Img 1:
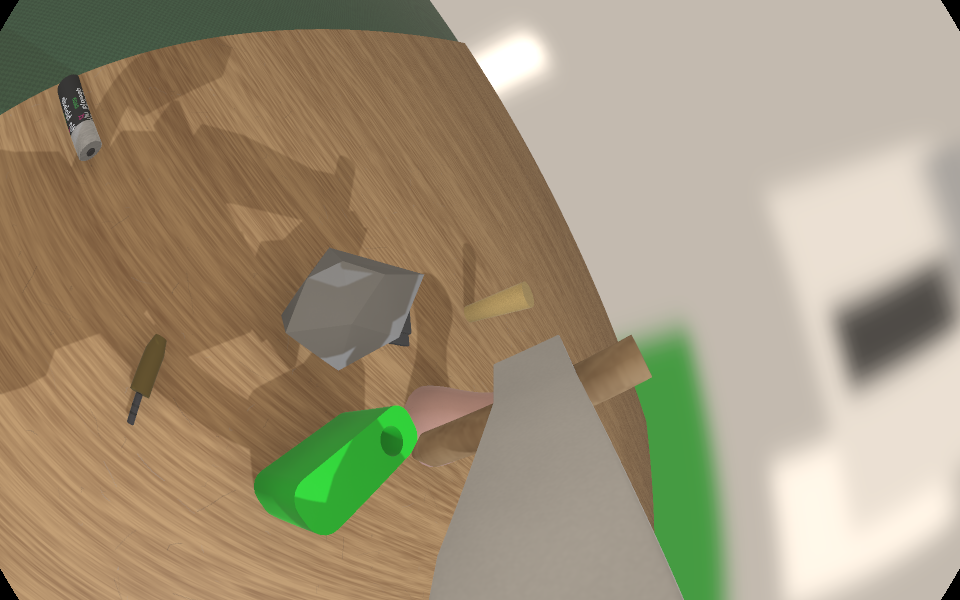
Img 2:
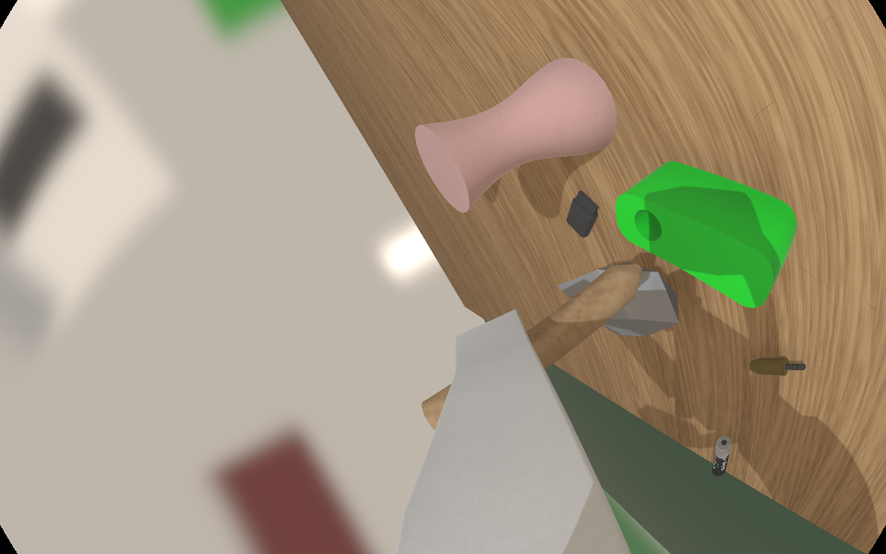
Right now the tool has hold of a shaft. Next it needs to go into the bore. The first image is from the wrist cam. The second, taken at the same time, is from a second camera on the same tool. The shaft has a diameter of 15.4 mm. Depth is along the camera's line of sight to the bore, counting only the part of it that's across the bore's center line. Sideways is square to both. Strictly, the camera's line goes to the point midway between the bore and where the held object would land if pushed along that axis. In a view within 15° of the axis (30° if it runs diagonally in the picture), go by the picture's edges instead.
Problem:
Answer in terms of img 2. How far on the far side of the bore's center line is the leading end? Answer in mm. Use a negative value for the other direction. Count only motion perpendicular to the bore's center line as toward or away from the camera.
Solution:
-7.4
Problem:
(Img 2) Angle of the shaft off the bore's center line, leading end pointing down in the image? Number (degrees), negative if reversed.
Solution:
0
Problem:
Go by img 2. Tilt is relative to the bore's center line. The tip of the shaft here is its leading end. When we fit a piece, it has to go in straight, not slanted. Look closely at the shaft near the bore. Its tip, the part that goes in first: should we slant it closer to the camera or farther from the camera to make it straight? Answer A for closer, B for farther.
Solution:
B
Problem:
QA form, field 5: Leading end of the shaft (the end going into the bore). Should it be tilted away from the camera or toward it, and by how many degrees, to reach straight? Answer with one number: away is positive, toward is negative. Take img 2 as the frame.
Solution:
13°
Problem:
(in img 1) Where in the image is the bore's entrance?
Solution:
[392, 441]
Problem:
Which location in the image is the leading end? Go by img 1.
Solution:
[415, 454]
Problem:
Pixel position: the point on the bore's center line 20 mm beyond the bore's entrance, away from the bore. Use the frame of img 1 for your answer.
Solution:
[422, 439]
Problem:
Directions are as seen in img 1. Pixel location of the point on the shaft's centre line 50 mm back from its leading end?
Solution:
[516, 416]
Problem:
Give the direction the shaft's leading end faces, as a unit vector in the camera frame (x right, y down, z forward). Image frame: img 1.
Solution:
[-0.80, 0.49, 0.34]
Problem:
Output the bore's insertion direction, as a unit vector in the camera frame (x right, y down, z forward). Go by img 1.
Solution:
[-0.84, 0.29, 0.45]
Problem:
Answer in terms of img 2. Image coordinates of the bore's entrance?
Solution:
[647, 225]
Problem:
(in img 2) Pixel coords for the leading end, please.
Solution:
[638, 268]
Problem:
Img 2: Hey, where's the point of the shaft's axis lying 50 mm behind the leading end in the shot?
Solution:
[538, 348]
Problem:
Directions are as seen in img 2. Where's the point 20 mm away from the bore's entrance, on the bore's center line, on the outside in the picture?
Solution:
[621, 247]
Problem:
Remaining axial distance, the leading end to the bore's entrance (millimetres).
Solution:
25.3 mm
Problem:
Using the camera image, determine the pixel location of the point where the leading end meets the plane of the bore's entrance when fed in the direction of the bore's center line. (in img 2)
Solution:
[671, 237]
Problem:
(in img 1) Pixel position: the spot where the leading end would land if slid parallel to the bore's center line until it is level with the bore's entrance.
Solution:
[376, 455]
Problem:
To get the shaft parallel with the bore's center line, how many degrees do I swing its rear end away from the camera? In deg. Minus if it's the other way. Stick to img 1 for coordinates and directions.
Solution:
0
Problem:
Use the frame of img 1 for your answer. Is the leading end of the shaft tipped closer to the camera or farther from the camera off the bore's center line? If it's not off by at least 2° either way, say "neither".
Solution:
neither
